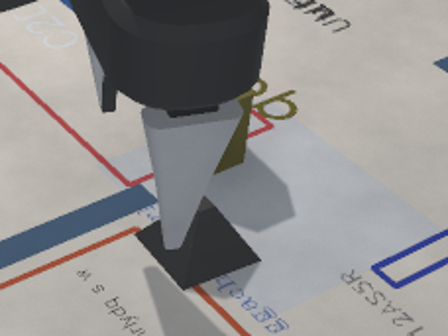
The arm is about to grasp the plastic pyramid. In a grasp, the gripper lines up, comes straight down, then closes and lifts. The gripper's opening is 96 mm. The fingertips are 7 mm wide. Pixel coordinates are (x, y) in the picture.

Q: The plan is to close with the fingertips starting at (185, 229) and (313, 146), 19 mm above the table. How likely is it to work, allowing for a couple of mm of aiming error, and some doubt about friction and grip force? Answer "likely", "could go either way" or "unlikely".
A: could go either way
